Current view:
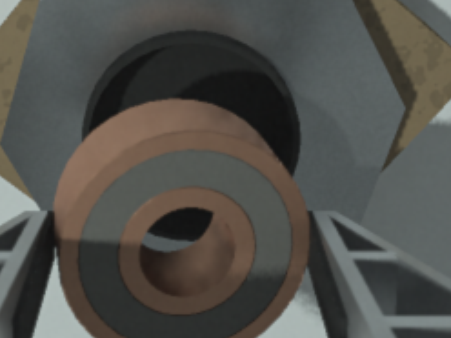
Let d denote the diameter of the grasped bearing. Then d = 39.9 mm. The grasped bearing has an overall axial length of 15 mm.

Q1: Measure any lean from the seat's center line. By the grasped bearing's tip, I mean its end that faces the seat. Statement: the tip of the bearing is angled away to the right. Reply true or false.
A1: false
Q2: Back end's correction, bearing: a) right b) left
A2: b
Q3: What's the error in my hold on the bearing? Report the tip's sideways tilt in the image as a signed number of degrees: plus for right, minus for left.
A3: -10°
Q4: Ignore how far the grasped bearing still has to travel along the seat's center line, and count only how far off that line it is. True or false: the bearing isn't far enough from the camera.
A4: False
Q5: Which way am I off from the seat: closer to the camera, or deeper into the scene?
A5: Deeper into the scene.
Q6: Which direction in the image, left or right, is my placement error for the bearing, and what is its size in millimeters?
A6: Left, 3.8 mm
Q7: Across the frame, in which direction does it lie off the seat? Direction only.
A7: left
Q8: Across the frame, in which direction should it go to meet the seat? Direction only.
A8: right
